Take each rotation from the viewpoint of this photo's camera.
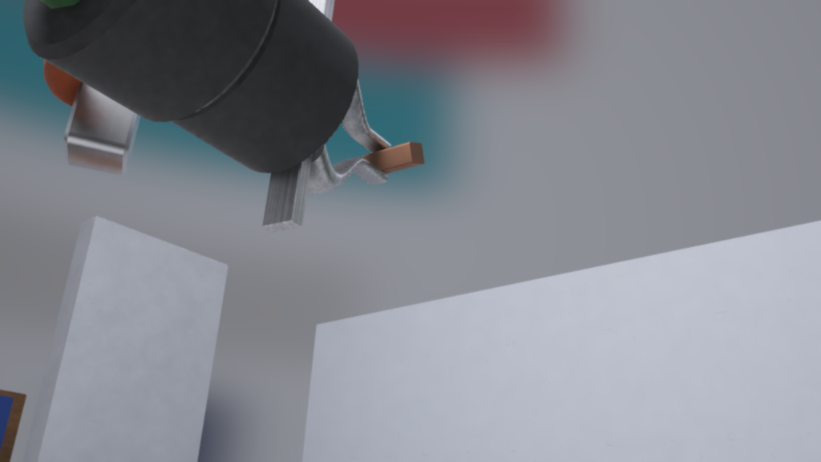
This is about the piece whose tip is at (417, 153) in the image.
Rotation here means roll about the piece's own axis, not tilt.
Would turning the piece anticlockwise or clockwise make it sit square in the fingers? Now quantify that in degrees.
clockwise, 23°

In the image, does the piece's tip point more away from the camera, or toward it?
toward
